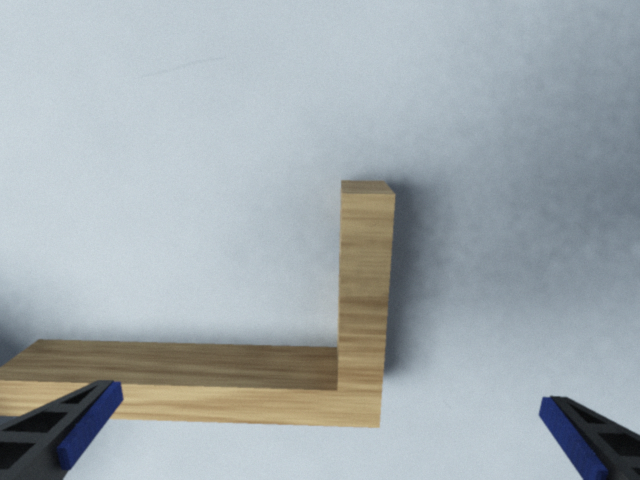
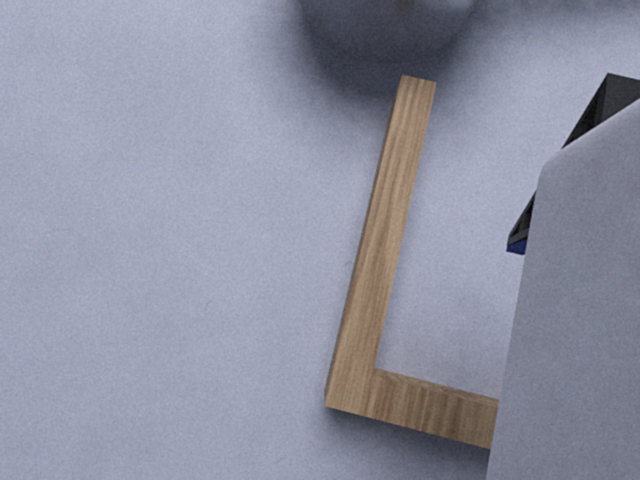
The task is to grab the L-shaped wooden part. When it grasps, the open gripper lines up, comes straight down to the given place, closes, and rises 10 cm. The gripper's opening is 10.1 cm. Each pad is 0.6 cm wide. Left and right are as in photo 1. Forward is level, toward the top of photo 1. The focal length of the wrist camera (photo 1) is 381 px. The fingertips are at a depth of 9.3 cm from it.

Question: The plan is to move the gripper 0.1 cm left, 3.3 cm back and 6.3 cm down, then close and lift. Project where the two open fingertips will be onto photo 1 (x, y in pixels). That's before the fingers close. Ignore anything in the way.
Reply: [210, 355] and [448, 363]

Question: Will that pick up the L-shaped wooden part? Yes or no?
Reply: No

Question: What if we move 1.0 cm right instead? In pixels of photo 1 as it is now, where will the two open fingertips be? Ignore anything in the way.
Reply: [163, 390] and [582, 406]

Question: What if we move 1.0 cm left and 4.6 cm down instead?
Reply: [161, 304] and [443, 312]

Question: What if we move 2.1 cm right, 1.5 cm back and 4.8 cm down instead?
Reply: [252, 339] and [524, 347]

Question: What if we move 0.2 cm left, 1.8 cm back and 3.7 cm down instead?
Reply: [181, 362] and [470, 372]

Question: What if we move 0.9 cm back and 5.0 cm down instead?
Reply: [197, 321] and [467, 329]
